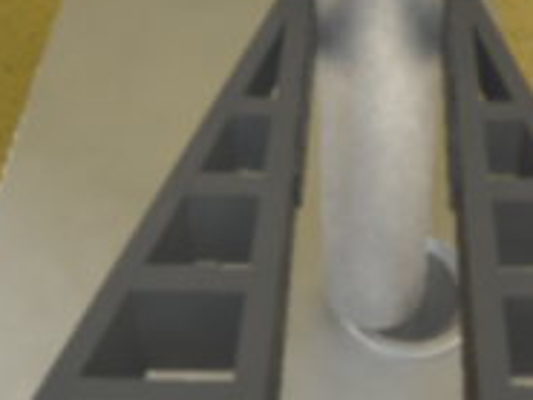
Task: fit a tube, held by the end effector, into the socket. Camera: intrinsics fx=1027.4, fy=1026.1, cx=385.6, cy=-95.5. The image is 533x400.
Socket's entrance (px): [407, 284]
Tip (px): [374, 282]
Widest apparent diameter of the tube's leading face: 101 px
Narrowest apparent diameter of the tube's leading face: 88 px
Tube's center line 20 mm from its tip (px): [376, 181]
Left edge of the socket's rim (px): [355, 274]
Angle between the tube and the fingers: 90 degrees
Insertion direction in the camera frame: [-0.10, 0.81, 0.58]
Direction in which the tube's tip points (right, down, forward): [-0.02, 0.81, 0.58]
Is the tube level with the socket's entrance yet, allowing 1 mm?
Yes
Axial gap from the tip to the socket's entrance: 1 mm
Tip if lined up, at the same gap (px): [408, 281]
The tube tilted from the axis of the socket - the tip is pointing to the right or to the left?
Right
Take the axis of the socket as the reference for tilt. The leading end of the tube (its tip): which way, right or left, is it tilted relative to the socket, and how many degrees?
Right, 4°
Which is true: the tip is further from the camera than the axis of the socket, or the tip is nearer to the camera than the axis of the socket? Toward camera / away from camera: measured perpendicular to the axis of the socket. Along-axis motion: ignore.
Nearer
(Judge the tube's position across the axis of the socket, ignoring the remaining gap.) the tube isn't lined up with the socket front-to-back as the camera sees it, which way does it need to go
back, away from the camera
